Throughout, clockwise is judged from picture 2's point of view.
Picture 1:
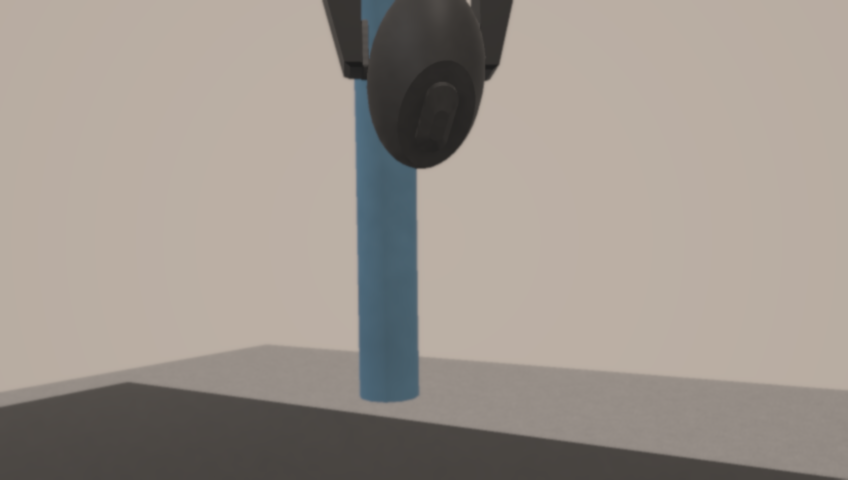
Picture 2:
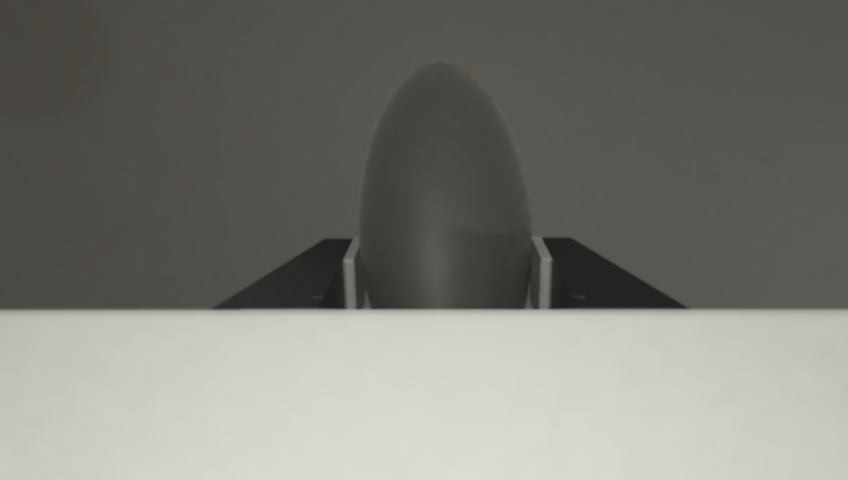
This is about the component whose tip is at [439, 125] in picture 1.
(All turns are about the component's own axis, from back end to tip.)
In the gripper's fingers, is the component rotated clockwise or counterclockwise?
counterclockwise
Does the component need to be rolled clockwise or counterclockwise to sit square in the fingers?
clockwise
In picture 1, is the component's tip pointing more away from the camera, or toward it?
toward
